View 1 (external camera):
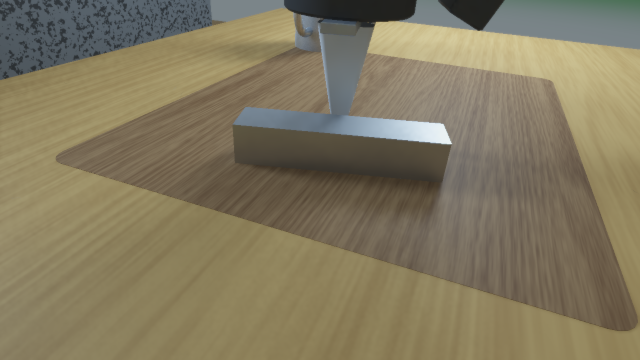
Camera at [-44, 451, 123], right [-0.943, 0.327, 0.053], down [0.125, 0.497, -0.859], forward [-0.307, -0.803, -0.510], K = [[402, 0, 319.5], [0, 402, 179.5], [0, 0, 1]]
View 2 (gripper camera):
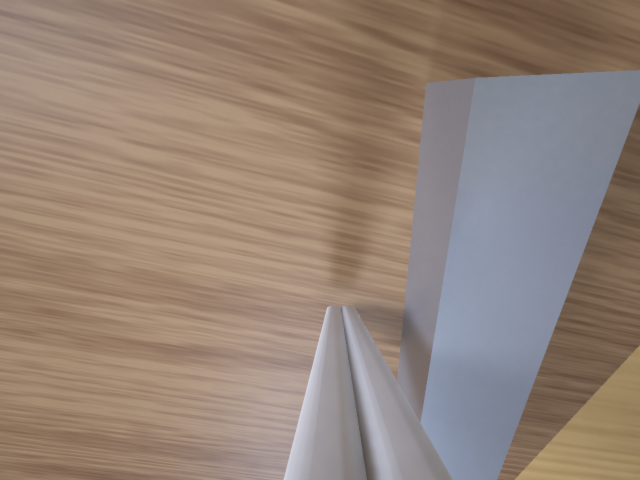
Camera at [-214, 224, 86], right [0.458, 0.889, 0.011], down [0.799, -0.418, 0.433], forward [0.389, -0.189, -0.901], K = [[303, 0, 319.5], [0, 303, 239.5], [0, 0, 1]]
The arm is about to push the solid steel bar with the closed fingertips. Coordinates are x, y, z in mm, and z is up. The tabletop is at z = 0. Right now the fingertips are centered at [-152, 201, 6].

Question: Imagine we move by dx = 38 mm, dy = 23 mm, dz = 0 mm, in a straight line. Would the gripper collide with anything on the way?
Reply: Yes.
